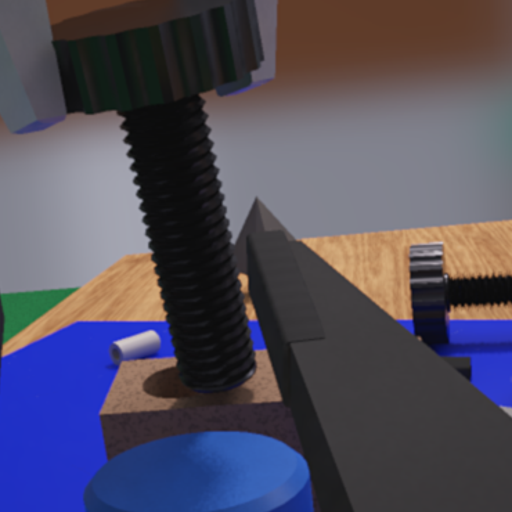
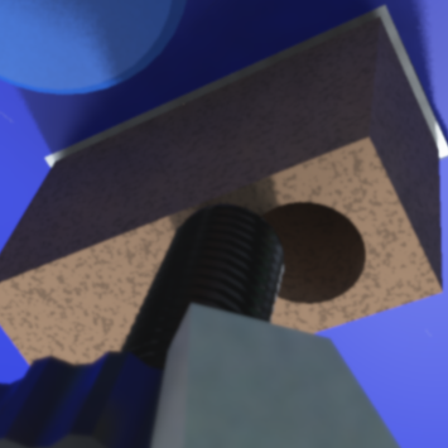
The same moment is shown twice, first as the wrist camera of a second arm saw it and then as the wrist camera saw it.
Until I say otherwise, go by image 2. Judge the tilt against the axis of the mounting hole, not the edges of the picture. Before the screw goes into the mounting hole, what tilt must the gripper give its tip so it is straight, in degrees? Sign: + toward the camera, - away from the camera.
+7°
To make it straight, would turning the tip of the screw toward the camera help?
Yes
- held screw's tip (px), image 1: (219, 373)
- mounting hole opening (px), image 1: (182, 380)
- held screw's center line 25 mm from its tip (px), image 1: (199, 282)
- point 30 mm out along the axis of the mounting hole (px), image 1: (166, 270)
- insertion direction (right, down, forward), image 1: [0.13, 0.95, 0.29]
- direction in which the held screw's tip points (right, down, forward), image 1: [0.20, 0.90, 0.38]
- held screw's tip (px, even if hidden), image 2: (227, 254)
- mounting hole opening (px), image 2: (304, 254)
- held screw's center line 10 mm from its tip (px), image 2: (219, 280)
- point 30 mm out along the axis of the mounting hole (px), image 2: (287, 360)
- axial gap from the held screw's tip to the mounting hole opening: 4.3 mm
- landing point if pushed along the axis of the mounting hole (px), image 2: (231, 241)
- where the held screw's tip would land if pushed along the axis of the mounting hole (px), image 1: (221, 389)
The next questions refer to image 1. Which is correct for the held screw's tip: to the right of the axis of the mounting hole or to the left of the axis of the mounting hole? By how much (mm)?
9.5 mm right
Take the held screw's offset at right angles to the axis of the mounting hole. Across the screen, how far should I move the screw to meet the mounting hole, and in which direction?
9.5 mm to the left
